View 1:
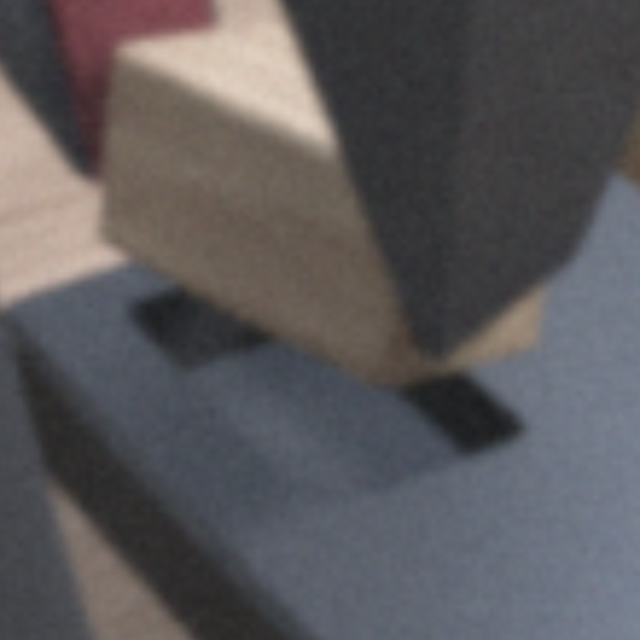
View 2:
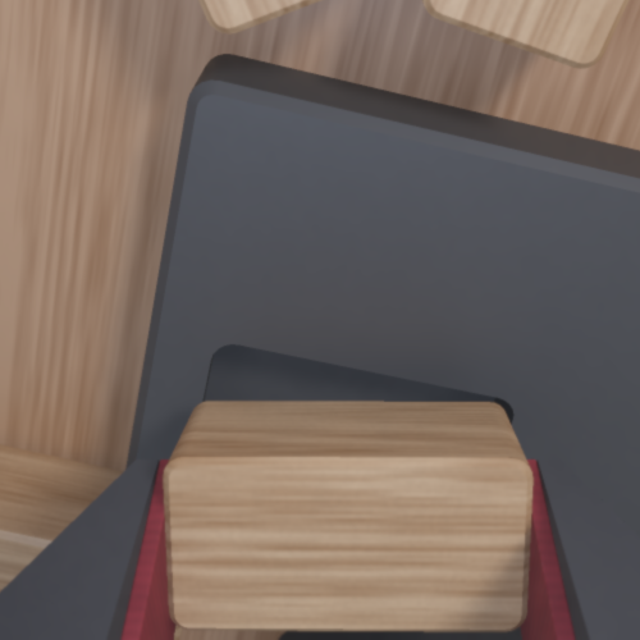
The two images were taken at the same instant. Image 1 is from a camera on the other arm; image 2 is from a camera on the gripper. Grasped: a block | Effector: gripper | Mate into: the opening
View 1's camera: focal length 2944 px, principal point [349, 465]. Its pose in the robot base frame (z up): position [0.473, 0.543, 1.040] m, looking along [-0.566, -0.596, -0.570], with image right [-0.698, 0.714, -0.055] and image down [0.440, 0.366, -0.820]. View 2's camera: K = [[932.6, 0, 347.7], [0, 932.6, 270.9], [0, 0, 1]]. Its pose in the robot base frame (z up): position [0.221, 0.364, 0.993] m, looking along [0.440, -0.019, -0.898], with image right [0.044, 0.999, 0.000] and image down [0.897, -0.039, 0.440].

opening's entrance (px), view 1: [318, 367]
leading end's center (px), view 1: [310, 294]
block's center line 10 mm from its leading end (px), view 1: [322, 199]
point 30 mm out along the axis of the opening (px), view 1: [299, 101]
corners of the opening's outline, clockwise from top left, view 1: [115, 306], [314, 239], [539, 432], [323, 513]
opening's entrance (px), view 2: [350, 438]
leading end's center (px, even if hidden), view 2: [348, 475]
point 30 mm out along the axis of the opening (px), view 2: [351, 590]
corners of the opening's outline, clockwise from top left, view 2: [215, 340], [519, 402], [472, 527], [187, 473]
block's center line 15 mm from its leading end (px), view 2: [348, 526]
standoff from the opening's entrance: 8.5 mm
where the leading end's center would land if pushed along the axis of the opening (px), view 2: [348, 439]
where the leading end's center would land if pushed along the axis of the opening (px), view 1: [316, 366]

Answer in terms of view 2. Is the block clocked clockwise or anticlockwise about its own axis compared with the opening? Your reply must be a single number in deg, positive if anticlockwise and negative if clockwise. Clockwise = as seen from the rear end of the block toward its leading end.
13

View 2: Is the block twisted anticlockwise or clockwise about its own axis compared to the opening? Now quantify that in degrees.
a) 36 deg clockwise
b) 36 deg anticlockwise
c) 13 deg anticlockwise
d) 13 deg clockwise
c

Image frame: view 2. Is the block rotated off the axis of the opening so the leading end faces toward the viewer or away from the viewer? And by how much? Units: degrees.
14 deg away

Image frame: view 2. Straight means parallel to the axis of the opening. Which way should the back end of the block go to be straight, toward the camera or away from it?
Away from the camera, by 14°.

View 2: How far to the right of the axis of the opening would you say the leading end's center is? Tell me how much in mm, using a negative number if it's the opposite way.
-0.2

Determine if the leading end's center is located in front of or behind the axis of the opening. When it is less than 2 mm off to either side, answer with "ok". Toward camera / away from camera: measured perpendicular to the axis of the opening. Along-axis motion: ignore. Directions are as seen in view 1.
ok
